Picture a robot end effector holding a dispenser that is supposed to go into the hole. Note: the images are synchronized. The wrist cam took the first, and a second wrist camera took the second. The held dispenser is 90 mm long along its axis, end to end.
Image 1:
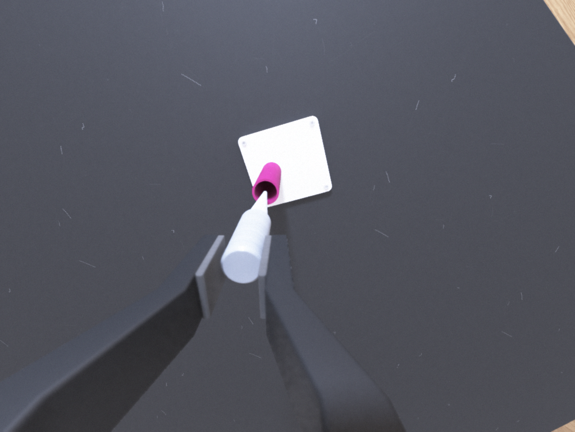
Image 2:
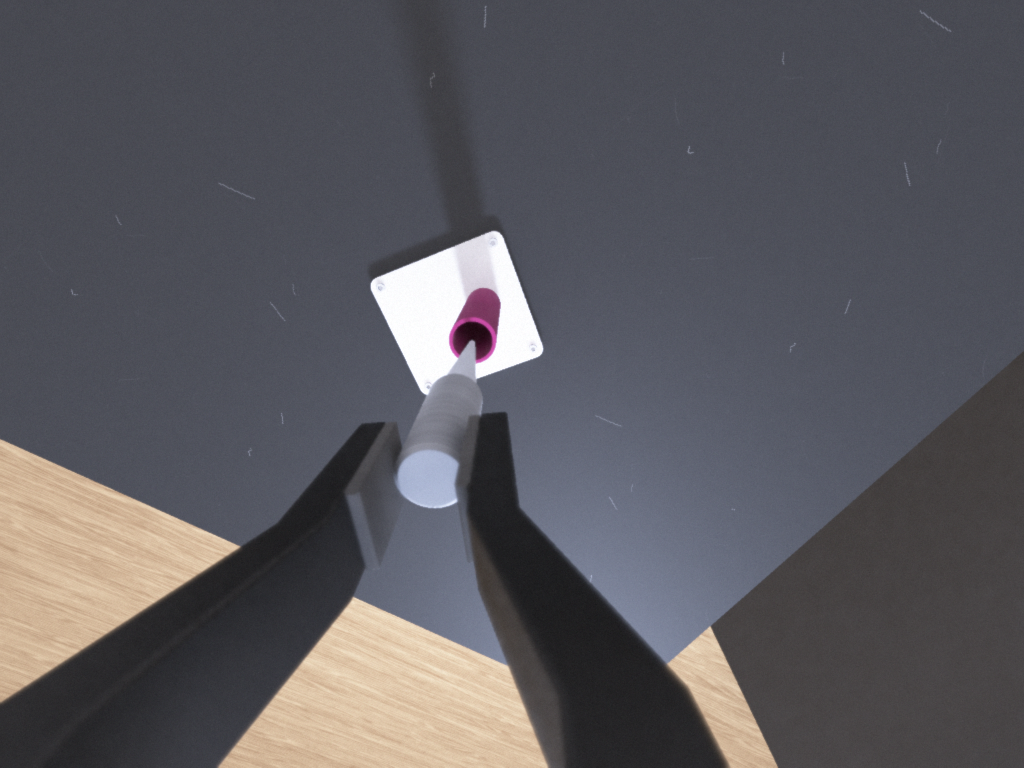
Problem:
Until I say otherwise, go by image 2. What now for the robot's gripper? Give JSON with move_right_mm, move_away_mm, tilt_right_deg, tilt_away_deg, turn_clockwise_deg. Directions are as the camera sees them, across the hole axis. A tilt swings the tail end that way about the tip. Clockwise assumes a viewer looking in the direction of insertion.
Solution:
{"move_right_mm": -0.1, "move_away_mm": -0.2, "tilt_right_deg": 0, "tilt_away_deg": 0, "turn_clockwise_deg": 0}
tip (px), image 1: (265, 192)
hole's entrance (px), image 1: (265, 192)
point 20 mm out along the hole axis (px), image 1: (262, 201)
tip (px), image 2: (472, 343)
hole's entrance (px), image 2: (472, 341)
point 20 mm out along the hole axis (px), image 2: (467, 357)
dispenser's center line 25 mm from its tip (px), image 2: (465, 364)
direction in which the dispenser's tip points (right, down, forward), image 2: [0.00, -0.37, 0.93]
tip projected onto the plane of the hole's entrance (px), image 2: (472, 341)
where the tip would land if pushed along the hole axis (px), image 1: (265, 191)
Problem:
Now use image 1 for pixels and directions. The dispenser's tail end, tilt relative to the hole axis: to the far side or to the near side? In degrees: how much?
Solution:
0°
